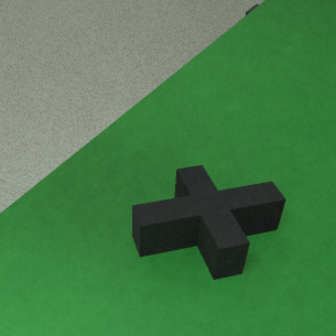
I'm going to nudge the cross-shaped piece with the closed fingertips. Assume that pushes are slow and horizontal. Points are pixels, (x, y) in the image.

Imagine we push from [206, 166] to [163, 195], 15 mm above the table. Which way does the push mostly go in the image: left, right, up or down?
left

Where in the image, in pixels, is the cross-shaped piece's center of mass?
[207, 218]

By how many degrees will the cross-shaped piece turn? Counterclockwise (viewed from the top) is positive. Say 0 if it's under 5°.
36
